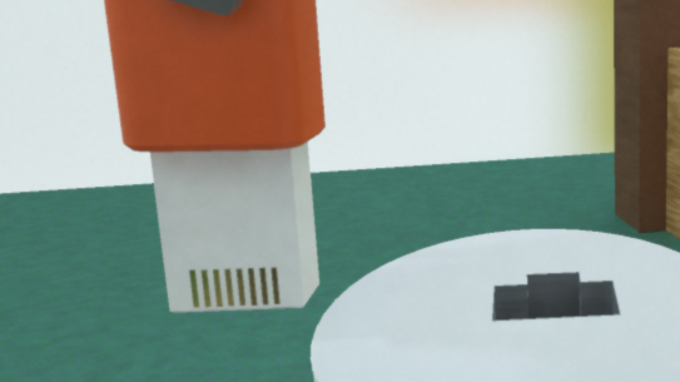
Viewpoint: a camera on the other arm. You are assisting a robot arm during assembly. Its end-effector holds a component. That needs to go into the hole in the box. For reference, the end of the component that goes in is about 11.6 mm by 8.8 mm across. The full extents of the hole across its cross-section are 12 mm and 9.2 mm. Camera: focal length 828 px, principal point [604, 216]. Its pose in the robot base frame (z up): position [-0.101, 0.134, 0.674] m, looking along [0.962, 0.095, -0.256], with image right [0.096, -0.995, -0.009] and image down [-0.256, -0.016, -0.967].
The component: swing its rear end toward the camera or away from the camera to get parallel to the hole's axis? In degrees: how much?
Toward, 10°
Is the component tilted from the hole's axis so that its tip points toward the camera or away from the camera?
Toward
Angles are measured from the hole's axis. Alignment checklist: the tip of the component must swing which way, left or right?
right
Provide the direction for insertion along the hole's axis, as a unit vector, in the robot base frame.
[0.14, 0.02, -0.99]
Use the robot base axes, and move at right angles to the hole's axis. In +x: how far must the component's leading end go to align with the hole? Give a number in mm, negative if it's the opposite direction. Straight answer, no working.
5
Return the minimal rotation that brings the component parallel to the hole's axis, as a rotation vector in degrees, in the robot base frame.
[1, -10, 0]
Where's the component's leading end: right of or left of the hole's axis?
Left
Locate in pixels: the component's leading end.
[248, 299]
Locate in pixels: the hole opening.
[555, 299]
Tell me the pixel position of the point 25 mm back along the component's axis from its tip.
[220, 26]
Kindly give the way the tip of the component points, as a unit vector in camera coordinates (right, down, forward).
[0.00, 0.97, 0.23]
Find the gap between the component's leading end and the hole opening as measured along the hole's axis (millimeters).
1 mm
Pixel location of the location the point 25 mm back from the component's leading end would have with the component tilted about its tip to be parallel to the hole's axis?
[197, 32]
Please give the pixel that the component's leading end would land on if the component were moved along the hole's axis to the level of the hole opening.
[251, 311]
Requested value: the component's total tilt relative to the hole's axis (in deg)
10°
